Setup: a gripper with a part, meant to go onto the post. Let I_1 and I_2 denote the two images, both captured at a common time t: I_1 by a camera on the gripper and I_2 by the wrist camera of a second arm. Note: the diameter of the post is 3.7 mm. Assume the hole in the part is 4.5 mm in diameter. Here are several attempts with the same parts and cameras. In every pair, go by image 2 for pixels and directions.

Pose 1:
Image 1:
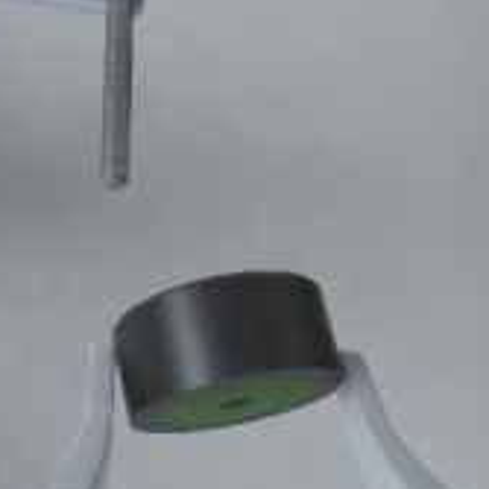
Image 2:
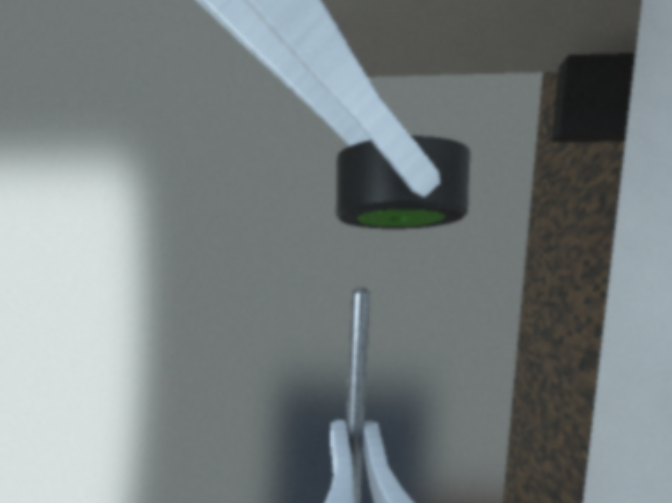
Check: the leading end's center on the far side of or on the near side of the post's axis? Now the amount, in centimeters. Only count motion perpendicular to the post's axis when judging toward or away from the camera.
far side, 1.44 cm
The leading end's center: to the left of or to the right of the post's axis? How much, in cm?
right, 0.70 cm
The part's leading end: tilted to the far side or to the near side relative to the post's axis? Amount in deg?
near side, 12°
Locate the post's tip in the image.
[361, 288]

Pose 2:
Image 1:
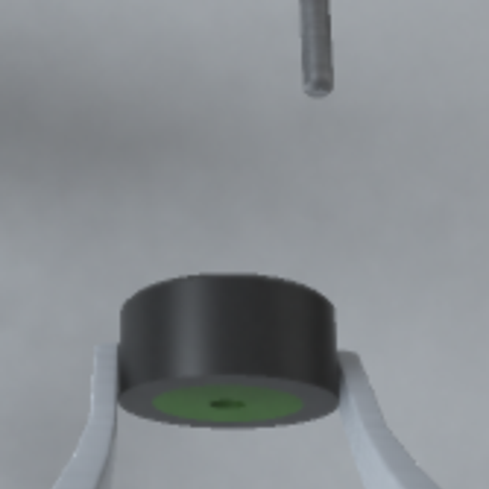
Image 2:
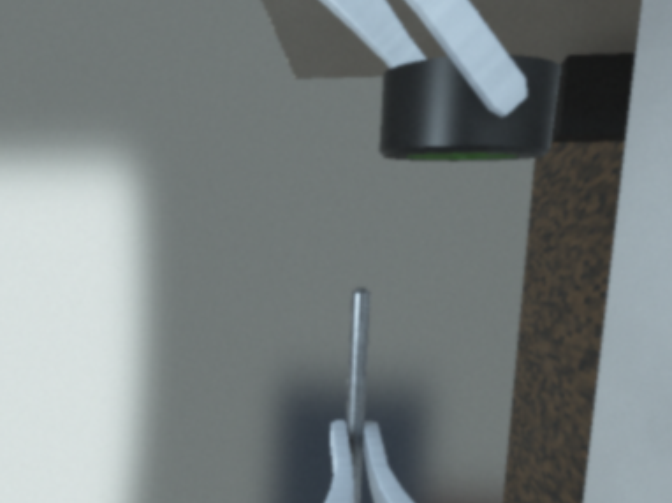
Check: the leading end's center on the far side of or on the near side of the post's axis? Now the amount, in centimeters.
near side, 0.72 cm
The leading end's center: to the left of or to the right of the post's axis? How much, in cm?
right, 1.60 cm
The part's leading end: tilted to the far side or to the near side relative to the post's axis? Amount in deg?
0°
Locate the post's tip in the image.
[361, 288]

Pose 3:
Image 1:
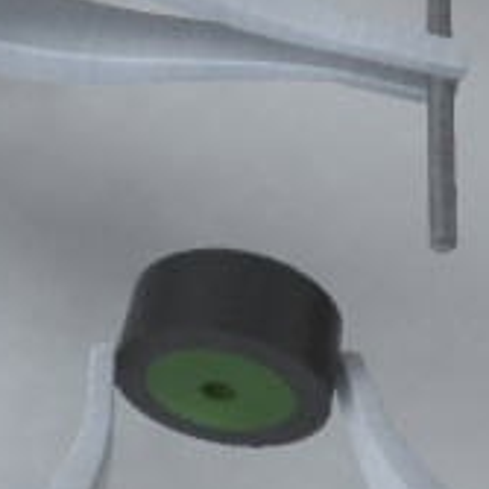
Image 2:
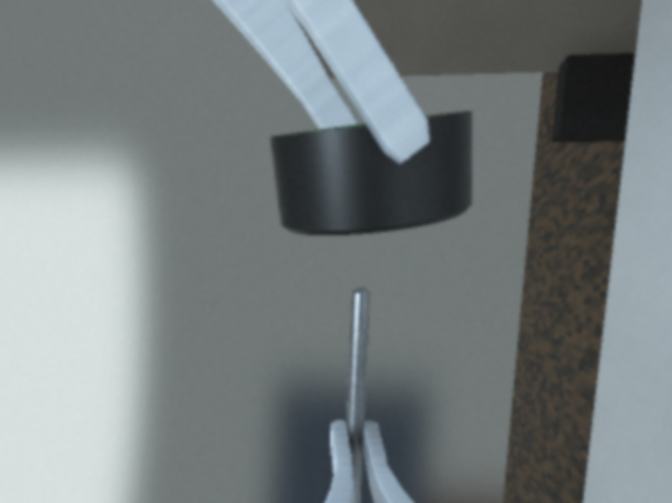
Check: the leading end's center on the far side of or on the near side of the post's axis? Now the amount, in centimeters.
near side, 2.70 cm
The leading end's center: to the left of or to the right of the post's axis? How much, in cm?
right, 0.16 cm
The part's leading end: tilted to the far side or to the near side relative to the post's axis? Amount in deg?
far side, 7°
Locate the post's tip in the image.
[361, 288]
